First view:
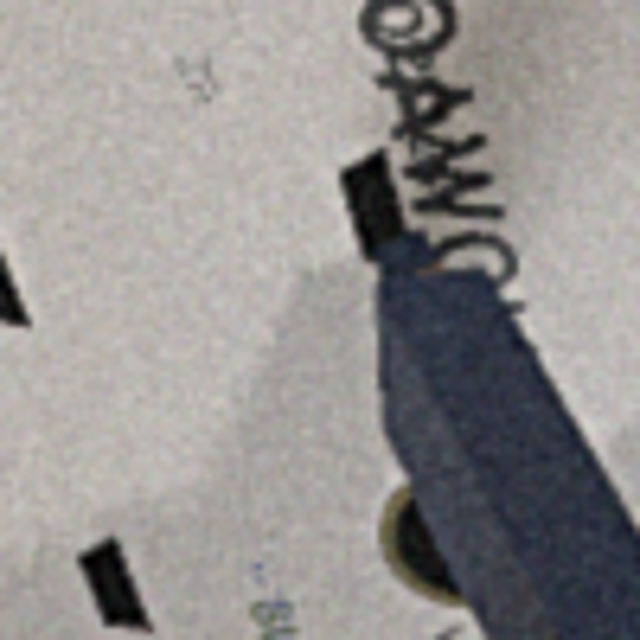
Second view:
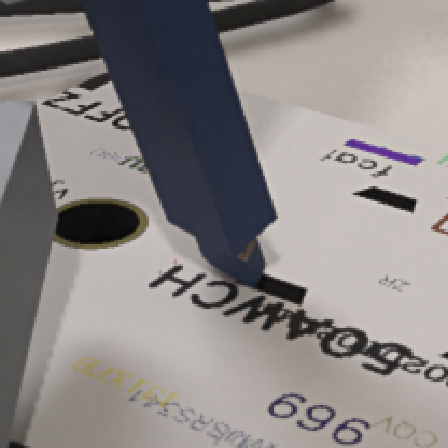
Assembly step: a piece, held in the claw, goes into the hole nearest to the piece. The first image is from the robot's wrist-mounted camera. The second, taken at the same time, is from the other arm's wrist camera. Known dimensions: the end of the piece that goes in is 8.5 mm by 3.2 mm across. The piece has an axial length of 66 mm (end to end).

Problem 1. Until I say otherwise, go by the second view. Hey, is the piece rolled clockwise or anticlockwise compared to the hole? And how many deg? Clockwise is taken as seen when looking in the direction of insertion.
12 degrees clockwise
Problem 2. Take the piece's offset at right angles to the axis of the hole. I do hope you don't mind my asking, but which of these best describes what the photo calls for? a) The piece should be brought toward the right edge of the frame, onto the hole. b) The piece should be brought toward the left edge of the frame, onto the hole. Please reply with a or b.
a
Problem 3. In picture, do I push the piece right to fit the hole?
Yes
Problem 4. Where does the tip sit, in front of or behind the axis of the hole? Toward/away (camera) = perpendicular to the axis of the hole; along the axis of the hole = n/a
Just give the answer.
behind
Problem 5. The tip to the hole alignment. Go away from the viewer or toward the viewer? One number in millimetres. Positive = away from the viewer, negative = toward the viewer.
-2.4
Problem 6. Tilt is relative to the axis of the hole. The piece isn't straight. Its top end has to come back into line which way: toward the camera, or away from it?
away
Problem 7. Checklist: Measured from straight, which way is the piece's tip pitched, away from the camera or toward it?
The tip is pitched 15° away from the camera.
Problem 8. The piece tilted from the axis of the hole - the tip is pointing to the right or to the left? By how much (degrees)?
14 degrees right
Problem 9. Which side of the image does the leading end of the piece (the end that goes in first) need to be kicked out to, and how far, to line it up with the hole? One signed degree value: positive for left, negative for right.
14°
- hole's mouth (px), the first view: (375, 212)
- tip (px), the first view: (396, 281)
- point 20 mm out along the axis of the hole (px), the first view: (344, 394)
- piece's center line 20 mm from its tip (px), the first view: (488, 454)
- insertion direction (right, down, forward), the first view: [0.02, -0.69, 0.72]
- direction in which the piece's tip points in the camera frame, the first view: [-0.33, -0.65, 0.68]
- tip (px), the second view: (240, 270)
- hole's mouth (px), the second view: (275, 287)
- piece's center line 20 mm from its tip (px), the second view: (193, 140)
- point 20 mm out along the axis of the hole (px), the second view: (278, 125)
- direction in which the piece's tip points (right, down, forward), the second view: [0.20, 0.71, 0.67]
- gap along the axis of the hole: 0.8 mm
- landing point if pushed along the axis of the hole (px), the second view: (240, 276)
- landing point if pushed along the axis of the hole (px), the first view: (397, 275)
